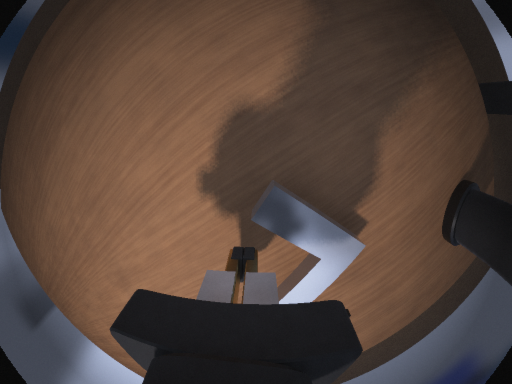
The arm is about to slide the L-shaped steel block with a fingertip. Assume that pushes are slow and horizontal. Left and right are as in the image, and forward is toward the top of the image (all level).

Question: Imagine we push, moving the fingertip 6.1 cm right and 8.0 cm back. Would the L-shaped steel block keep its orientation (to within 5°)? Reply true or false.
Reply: false

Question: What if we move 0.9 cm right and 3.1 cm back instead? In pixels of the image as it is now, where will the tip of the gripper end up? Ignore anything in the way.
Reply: (255, 286)

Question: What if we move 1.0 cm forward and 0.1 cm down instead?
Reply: (244, 248)

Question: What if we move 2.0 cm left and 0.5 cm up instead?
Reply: (218, 262)
